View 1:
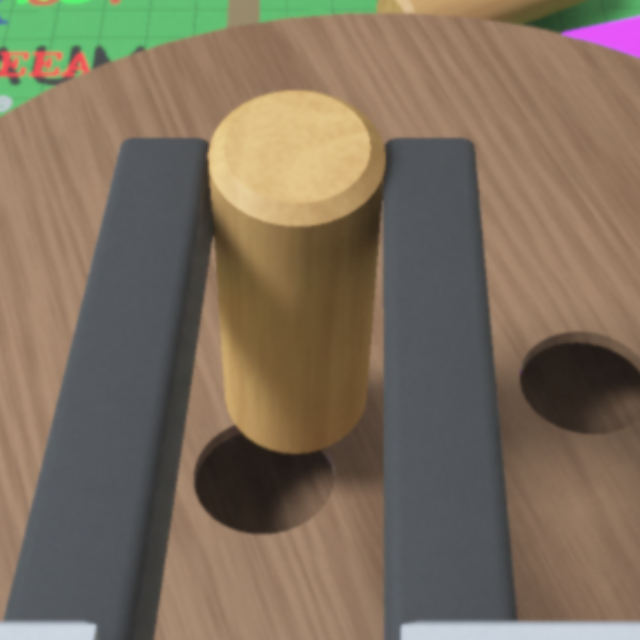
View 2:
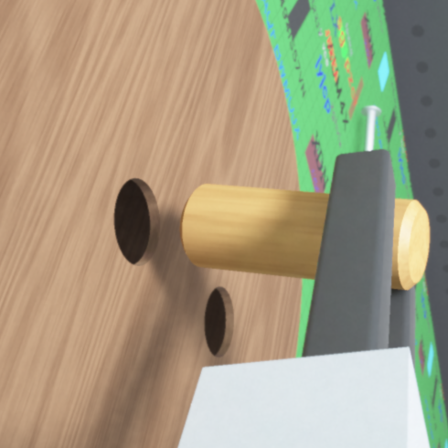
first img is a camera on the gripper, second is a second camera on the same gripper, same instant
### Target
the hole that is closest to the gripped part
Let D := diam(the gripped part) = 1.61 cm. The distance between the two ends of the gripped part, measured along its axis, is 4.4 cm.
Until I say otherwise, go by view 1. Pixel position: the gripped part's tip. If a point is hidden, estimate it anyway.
(296, 396)
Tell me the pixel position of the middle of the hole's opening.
(264, 474)
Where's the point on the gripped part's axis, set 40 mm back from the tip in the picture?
(297, 174)
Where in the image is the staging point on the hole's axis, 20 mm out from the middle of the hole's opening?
(258, 363)
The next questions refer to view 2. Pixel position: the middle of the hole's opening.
(138, 222)
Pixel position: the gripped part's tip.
(199, 225)
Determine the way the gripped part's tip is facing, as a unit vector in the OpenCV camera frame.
[-0.96, -0.09, 0.26]
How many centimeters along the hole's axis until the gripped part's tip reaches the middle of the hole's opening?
0.96 cm
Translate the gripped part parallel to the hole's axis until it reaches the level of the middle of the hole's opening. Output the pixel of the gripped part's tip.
(152, 226)
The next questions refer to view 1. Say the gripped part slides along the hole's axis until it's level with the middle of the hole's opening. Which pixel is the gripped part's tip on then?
(297, 448)
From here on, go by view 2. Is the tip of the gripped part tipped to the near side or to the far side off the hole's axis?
Far side
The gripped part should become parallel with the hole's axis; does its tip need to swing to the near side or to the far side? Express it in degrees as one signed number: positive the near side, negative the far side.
6
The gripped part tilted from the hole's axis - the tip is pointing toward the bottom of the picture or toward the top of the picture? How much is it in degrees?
Up, 6°
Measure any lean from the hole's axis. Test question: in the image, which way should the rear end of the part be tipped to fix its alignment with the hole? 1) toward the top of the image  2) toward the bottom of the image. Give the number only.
1
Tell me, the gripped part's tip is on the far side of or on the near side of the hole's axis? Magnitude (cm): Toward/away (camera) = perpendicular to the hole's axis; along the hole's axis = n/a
Far side, 0.53 cm
